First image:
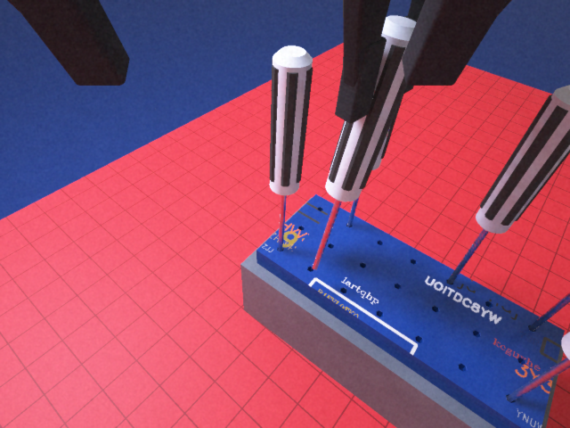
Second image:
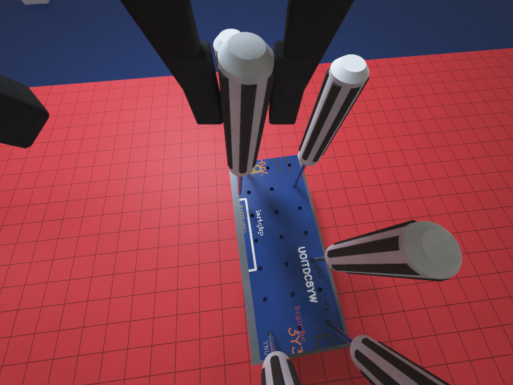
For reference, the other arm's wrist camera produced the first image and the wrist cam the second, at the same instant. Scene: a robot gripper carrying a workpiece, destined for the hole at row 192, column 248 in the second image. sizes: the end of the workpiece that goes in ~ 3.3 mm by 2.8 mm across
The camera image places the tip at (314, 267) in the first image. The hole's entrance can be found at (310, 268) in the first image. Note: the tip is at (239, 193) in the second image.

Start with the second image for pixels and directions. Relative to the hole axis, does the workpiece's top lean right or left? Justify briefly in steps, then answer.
Tip at (239, 193)
50 mm back along its center line: (240, 171)
If it were straight, that would be at (233, 168)
The difference has a component of 6.4 px right
At about 1.47 px/mm, that's 6.4 / 1.47 = 4.4 mm
Its top leans asin(4.4 / 50) = 5° that way, so its tip points left
Final answer: right

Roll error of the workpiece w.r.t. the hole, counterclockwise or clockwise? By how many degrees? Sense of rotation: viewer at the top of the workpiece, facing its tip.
Can't tell exactly from this view: somewhere between 29 deg clockwise and 24 deg counterclockwise. I'd look again from closer, or from another side.

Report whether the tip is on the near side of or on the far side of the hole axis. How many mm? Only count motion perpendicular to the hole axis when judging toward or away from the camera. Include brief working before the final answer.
The second image: tip at (239, 193), hole at (248, 192)
The first image: tip at (314, 267), hole at (310, 268)
Let g be the gap along the axis, d the offset away from the second image's camera, and s the offset to the right in the second image
s ≈ -9.1 mm
In the second image it looks -0.5 mm out along the axis: 0.36 g + 0.93 d + 0.06 s = -0.5
In the first image it looks 1.0 mm out along the axis: 0.57 g + 0.35 d + 0.74 s = 1.0
Solving: g = 17.8 mm, d = -6.8 mm
Final answer: near side, 6.8 mm

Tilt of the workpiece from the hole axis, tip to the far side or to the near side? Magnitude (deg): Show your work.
Tip at (239, 193)
50 mm back along its center line: (240, 171)
If it were straight, that would be at (233, 168)
The difference has a component of 4.4 px to the near side
At about 1.31 px/mm, that's 4.4 / 1.31 = 3.4 mm
Its top leans asin(3.4 / 50) = 4° that way, so its tip points to the far side
Final answer: far side, 4 deg
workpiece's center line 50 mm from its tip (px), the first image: (336, 206)
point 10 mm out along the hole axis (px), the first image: (312, 259)
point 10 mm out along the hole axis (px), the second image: (248, 188)
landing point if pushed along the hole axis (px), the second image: (241, 199)
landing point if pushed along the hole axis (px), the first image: (311, 284)

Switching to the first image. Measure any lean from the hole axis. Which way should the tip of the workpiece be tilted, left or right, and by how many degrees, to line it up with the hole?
Right, 6 degrees

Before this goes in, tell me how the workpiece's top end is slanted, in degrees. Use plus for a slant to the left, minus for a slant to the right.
-6°
